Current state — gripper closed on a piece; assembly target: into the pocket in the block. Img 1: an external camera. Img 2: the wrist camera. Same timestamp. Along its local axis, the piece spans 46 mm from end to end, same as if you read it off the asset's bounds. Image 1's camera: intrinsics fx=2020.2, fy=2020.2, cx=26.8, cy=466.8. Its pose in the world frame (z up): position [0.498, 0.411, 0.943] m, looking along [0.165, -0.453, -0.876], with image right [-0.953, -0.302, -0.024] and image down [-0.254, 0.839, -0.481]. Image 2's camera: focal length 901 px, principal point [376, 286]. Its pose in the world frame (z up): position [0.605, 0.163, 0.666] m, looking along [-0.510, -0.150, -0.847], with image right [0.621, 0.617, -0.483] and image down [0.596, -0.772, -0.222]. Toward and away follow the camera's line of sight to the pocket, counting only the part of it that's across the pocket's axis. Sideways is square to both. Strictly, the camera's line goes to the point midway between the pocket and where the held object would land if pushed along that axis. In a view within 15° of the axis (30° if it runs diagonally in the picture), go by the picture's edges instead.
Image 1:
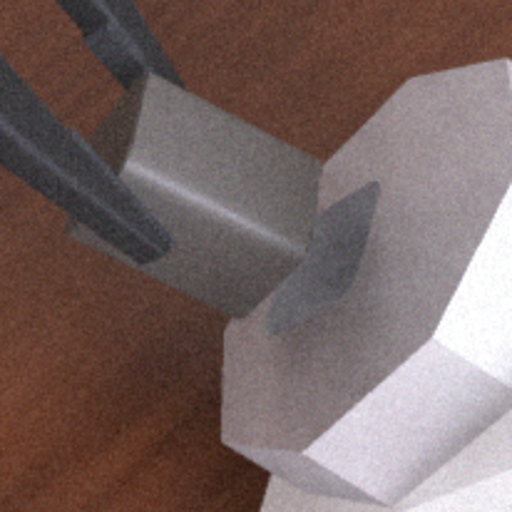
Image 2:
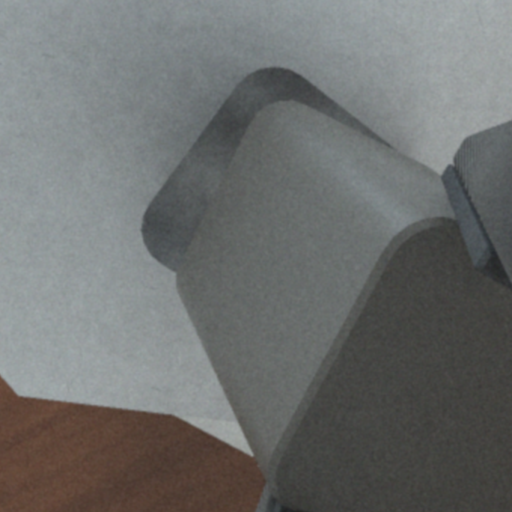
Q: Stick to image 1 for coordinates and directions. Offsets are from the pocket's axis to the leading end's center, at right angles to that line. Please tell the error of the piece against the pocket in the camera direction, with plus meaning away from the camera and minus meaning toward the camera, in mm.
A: +0.7 mm
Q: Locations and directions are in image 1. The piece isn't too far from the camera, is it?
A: Yes, it is.
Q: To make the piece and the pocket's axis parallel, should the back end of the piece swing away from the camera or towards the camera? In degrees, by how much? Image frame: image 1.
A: Towards, 3 degrees
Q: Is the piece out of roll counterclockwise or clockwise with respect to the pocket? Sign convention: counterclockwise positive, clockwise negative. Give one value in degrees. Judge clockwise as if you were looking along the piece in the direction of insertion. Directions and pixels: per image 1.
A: 10
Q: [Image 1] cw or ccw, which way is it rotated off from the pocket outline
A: ccw
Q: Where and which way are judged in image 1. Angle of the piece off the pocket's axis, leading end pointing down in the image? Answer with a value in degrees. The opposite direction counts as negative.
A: -6
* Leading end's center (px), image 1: [280, 241]
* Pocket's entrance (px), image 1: [321, 259]
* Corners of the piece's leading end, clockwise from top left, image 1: [324, 155], [309, 254], [237, 326], [253, 229]
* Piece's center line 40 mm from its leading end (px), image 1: [127, 164]
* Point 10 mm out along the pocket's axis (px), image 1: [287, 237]
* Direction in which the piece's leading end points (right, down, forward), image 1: [0.88, 0.40, 0.26]
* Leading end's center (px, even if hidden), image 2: [313, 236]
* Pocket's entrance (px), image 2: [287, 211]
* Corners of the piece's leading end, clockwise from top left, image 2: [269, 91], [449, 182], [351, 358], [167, 295]
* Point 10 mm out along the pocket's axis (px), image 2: [300, 233]
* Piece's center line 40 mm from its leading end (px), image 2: [436, 374]
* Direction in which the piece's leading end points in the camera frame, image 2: [-0.37, -0.40, 0.84]
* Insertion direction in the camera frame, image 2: [-0.26, -0.38, 0.88]
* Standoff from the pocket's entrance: 10.6 mm
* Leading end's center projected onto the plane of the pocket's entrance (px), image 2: [299, 213]
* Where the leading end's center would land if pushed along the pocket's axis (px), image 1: [316, 265]
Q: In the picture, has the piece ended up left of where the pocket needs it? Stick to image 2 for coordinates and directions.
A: No
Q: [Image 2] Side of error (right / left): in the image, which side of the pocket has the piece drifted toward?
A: Right
